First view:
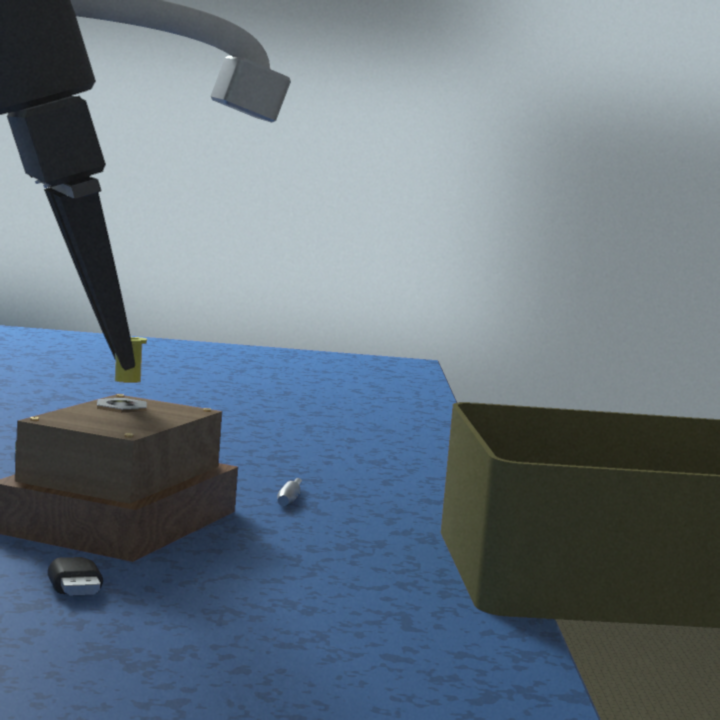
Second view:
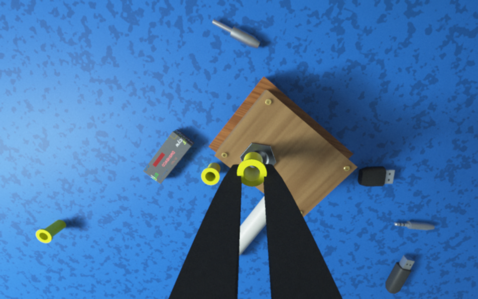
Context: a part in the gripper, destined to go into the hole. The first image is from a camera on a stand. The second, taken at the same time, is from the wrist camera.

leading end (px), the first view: (127, 381)
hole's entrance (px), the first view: (122, 402)
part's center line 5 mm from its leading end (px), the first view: (128, 371)
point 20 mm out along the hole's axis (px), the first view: (124, 362)
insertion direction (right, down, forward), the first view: [-0.08, 0.98, 0.15]
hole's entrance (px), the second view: (258, 159)
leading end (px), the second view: (253, 160)
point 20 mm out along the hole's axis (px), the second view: (259, 170)
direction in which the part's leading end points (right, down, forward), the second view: [0.11, -0.29, 0.95]
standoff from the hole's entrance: 10.1 mm
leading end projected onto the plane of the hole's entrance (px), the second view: (253, 156)
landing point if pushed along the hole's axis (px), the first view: (126, 401)
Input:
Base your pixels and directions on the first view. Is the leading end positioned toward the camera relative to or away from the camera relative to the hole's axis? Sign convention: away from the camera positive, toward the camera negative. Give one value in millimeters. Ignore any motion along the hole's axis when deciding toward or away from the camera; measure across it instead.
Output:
4.1
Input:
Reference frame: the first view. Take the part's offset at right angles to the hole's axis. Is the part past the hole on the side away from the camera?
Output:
Yes
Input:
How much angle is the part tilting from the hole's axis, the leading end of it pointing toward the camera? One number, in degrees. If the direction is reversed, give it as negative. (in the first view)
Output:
2.8
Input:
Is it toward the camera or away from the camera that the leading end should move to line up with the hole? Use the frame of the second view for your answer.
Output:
away
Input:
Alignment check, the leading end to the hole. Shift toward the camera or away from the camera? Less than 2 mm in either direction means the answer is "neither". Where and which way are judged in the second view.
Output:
away
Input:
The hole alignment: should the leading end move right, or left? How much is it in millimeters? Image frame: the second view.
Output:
3.5 mm right
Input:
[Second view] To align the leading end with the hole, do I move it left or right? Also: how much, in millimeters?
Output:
3.5 mm right
